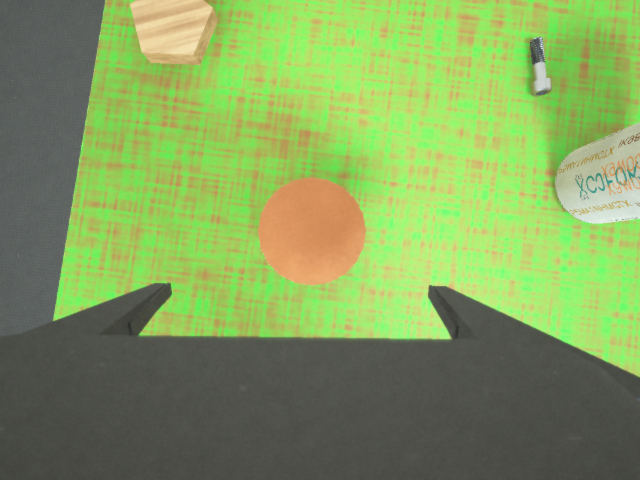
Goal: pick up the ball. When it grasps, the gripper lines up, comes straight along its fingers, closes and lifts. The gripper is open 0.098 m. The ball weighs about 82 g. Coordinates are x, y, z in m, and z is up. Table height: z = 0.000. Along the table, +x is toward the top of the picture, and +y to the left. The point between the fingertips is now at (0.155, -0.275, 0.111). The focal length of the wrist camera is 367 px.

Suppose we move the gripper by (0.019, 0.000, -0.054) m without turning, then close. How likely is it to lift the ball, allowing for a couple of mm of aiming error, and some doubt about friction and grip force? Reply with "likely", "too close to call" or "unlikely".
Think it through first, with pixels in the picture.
Open fingertips: (215, 244) and (399, 246)
Their height above the table: 0.056 m
Way in: clear.
The fingers overlap it by 0.006 m from their tips.
They meet a corner or a slope.
That's too steep for friction to hold.
Answer: unlikely
